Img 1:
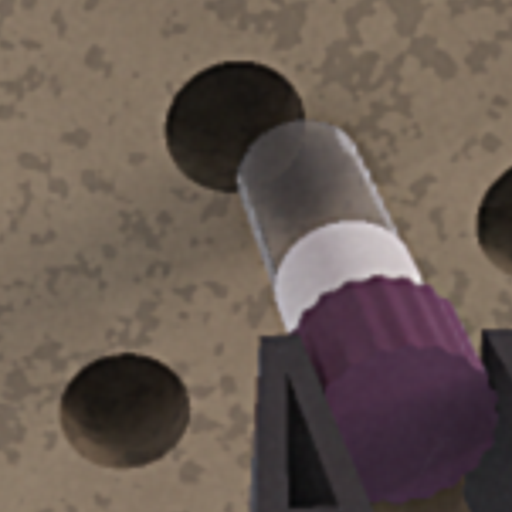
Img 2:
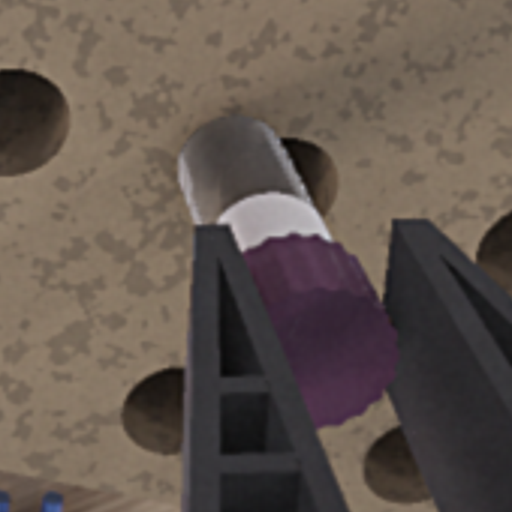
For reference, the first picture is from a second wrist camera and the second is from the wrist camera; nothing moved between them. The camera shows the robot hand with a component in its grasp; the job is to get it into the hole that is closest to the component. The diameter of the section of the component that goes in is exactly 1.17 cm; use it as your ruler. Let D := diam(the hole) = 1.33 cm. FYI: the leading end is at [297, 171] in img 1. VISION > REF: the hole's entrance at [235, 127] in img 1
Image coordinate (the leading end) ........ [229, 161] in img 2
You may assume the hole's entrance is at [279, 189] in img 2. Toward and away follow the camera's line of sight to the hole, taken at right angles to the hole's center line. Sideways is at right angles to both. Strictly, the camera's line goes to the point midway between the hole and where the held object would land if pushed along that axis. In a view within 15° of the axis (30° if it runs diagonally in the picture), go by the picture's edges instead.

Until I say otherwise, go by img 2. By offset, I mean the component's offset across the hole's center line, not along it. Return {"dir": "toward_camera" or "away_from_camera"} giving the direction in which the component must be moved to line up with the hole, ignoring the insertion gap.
{"dir": "away_from_camera"}
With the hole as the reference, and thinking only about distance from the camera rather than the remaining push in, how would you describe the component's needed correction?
Further from the camera
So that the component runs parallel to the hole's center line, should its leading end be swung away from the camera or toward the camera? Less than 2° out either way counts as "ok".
Toward
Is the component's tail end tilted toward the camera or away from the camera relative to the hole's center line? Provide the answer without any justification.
Toward
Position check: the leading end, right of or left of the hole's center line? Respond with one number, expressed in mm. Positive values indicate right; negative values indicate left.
-3.7
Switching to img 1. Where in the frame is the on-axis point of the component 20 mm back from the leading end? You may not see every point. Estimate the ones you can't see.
[341, 277]
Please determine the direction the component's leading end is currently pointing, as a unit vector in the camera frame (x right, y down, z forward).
[-0.05, -0.50, 0.86]
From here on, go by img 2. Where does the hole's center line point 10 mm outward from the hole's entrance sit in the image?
[301, 237]
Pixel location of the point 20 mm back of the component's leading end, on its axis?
[265, 243]
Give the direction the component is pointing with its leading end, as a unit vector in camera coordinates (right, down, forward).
[-0.03, -0.42, 0.91]
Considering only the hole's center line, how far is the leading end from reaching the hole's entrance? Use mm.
0.6 mm
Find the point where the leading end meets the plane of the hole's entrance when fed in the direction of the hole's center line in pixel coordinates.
[228, 158]
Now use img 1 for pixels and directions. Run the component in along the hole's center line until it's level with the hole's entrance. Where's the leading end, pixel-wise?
[296, 169]
